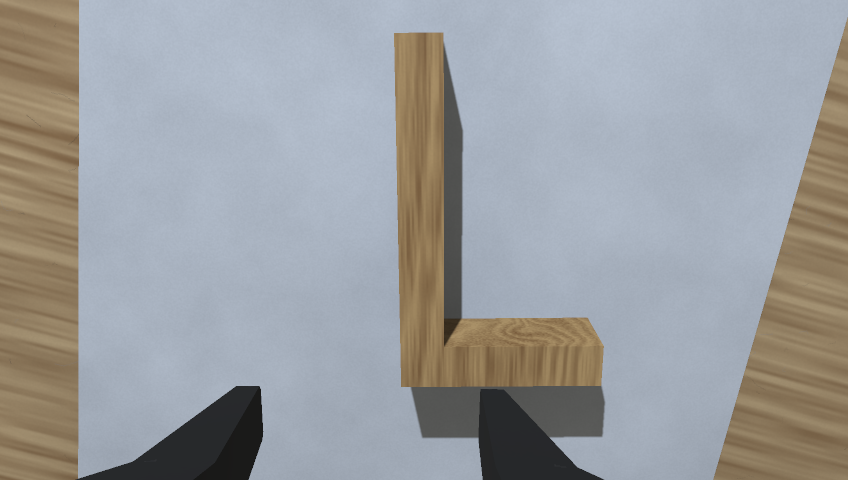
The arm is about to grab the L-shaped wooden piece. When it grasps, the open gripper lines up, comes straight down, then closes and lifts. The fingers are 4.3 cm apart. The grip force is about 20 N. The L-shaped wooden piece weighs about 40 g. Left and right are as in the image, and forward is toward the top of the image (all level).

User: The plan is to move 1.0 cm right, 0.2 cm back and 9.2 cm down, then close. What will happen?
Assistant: The fingers miss it, and close on air.

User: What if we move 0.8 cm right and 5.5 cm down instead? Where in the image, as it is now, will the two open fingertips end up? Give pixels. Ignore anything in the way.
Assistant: [336, 307] and [493, 309]

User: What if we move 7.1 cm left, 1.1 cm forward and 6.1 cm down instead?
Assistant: [51, 262] and [207, 264]
